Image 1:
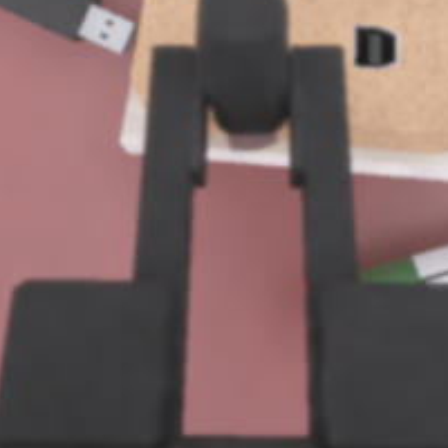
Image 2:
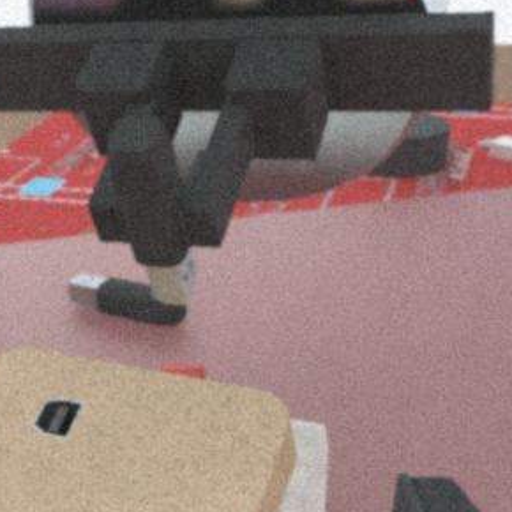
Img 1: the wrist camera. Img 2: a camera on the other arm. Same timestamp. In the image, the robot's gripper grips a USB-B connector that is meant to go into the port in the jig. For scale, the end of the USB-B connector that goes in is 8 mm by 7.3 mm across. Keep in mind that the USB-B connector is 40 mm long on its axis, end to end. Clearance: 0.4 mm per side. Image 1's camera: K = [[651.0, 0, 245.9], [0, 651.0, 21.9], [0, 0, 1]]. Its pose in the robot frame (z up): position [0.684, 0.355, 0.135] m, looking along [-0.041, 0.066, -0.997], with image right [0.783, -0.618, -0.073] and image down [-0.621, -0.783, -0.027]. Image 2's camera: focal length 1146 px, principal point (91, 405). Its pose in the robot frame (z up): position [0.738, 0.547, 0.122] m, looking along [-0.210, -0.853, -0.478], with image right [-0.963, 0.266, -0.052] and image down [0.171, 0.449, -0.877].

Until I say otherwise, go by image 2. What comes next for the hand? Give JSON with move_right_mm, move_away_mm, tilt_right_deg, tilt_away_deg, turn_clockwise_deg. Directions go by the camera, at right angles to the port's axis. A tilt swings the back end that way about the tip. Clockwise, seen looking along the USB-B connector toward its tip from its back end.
{"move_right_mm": -31.3, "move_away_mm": -5.7, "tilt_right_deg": -1, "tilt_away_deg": 1, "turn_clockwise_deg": 5}
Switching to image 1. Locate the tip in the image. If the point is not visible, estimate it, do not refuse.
(254, 126)
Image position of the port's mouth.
(375, 47)
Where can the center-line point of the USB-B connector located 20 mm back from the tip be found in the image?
(248, 76)
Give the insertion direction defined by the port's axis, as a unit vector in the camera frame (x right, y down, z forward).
[0.03, 0.46, 0.89]
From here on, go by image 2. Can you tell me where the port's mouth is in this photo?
(57, 416)
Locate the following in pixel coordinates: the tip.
(175, 289)
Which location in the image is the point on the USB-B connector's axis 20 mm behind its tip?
(156, 216)
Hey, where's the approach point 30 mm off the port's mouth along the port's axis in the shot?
(14, 323)
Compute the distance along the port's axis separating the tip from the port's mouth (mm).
17.6
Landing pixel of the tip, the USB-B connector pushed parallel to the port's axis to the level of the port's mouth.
(191, 345)
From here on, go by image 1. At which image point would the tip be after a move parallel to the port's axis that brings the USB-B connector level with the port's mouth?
(256, 157)
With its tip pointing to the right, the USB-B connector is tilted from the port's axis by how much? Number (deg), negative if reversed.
+1
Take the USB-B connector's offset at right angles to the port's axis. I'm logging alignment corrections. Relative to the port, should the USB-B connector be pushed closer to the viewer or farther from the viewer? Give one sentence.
It should be pushed farther from the viewer.
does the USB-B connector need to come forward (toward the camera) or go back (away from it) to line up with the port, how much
back, 26.1 mm
